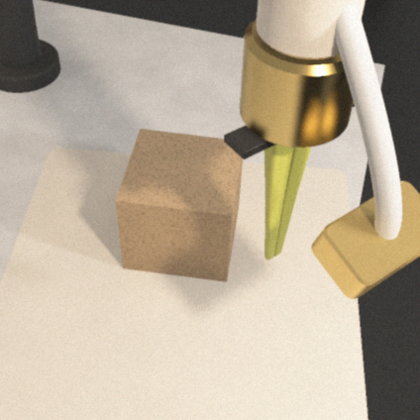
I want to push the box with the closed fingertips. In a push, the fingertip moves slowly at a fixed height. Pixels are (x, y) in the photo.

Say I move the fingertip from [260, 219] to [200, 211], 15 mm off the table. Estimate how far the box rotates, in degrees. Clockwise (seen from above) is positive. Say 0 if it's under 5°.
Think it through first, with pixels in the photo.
In the photo, it goes mostly left.
The center of mass is at [183, 205]. Projected to the push's height, it's at [183, 227].
The push's line passes above the center of mass.
Pushing left, above the center of mass, turns it counterclockwise.
Answer: -18
